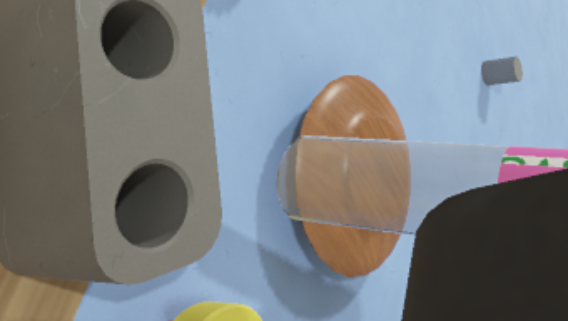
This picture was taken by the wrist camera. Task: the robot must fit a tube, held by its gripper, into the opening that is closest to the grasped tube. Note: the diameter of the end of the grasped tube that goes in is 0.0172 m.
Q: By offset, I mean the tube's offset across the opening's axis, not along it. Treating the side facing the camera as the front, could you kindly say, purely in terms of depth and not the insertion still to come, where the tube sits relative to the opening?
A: In front of it
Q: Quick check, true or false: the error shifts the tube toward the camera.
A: True
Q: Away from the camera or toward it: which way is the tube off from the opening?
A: toward
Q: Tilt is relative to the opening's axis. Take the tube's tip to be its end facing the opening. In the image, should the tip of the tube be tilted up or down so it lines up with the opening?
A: down
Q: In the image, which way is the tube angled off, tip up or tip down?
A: Tip up
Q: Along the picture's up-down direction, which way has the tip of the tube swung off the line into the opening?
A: Upward
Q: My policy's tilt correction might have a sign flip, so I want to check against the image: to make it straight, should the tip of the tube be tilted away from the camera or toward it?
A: The tip should be tilted away from the camera.
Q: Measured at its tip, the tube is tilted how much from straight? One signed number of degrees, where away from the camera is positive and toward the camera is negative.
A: -4.9°
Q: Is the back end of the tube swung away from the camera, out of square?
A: Yes
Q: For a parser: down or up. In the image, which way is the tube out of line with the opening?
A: up
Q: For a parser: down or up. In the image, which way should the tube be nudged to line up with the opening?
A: down
